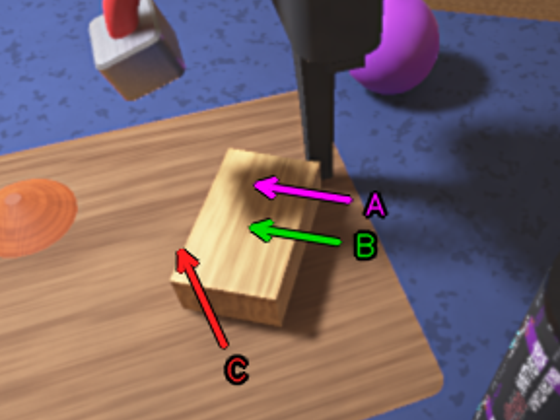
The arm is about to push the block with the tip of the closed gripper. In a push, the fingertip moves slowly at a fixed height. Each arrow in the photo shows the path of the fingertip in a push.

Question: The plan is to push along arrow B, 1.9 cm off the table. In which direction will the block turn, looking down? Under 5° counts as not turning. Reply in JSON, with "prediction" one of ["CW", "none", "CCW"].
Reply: {"prediction": "none"}
